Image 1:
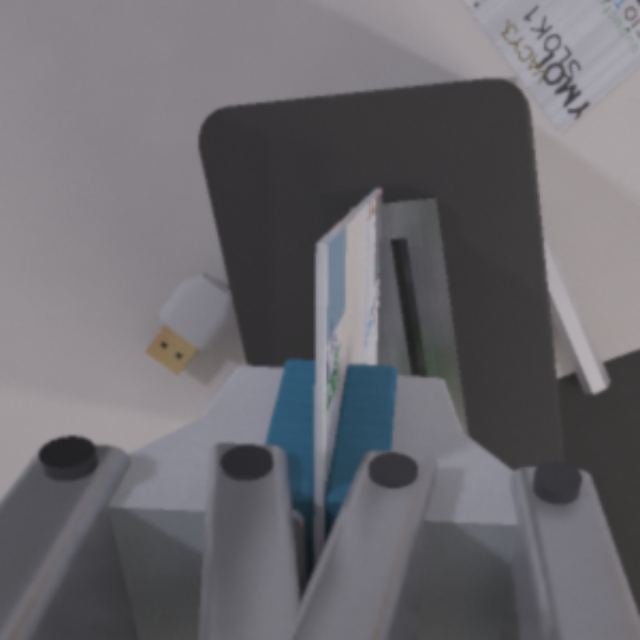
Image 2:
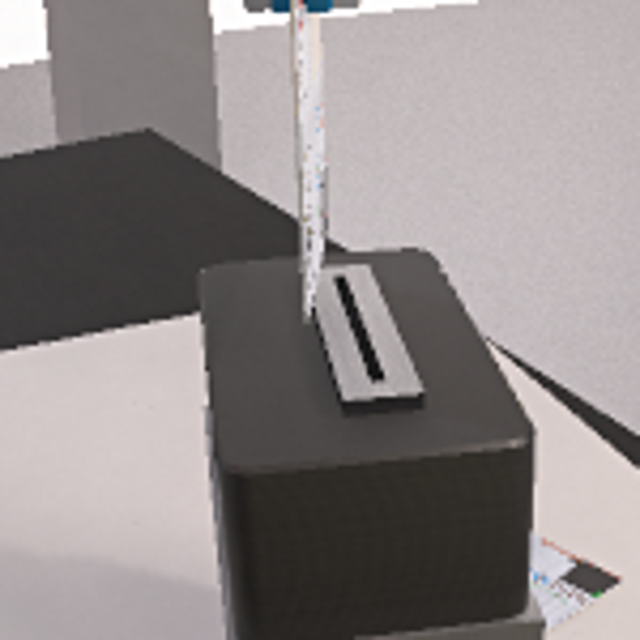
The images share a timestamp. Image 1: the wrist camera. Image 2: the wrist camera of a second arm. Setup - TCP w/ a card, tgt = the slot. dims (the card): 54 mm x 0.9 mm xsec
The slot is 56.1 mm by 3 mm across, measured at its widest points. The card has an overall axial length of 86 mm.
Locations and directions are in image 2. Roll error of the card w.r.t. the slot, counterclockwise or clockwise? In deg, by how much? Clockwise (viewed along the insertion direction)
clockwise, 11.1 deg

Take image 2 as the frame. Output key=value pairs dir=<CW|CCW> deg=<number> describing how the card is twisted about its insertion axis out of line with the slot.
dir=CW deg=11.1

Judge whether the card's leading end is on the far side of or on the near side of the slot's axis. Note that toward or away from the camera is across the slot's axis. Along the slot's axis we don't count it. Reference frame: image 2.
far side

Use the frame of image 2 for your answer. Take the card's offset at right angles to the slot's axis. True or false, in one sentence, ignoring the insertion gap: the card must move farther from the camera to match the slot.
False, it must not move farther from the camera.

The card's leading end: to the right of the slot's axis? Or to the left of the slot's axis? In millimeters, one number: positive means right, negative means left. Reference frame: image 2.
-8

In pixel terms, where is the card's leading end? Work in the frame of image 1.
(374, 348)

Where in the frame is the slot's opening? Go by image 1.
(421, 389)

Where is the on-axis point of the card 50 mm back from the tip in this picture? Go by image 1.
(351, 432)

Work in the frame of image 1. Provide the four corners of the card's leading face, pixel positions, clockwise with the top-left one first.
(376, 197), (381, 197), (372, 483), (367, 483)

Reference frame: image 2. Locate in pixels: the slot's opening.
(356, 324)

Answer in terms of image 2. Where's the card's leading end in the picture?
(317, 271)

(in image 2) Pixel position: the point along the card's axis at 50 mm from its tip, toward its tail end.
(307, 40)

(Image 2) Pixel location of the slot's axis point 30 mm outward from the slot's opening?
(352, 186)

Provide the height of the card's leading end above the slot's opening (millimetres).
8 mm

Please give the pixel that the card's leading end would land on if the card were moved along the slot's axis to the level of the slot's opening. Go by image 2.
(318, 307)

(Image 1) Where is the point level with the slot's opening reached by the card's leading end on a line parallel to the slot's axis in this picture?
(376, 338)

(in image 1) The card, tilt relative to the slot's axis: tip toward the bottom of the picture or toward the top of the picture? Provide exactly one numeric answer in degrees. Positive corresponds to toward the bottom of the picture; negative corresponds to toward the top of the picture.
0.0

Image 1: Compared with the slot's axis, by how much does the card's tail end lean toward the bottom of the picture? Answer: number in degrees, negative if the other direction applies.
0.0

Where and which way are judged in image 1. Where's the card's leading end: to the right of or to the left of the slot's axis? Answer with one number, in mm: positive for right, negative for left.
-8

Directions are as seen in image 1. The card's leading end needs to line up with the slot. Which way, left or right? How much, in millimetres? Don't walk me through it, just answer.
right, 8 mm
